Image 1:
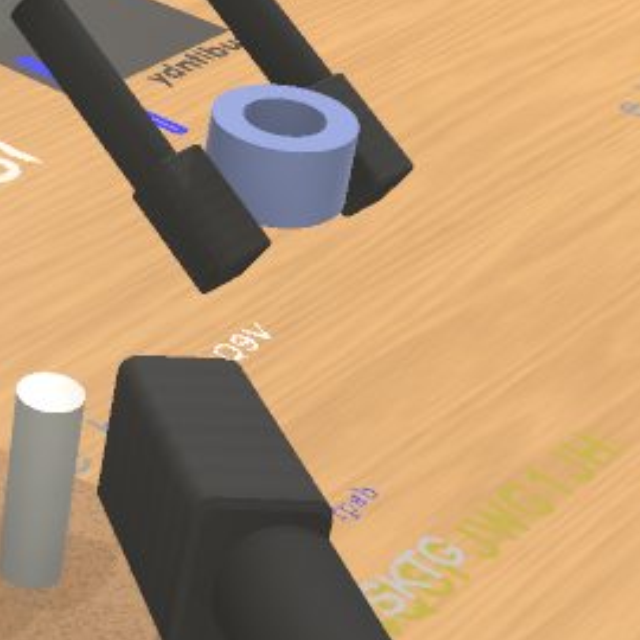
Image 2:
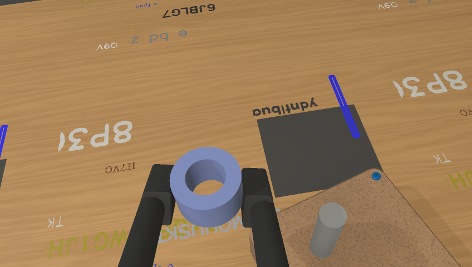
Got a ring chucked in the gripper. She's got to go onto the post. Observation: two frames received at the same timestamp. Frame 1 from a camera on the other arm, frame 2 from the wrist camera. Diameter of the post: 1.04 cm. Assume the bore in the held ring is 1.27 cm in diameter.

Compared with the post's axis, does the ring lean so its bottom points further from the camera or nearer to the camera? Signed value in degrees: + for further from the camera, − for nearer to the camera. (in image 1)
0.0
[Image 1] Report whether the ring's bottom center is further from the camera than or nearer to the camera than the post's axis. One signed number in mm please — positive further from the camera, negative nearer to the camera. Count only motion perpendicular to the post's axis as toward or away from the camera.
+33.9
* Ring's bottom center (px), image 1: (271, 193)
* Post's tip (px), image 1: (50, 392)
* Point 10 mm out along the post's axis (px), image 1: (57, 338)
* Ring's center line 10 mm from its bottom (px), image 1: (281, 137)
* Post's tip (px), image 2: (332, 215)
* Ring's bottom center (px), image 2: (210, 196)
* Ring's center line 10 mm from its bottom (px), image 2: (206, 182)
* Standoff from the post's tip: 21.0 mm
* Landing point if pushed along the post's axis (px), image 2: (216, 221)
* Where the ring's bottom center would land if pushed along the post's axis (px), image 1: (251, 303)
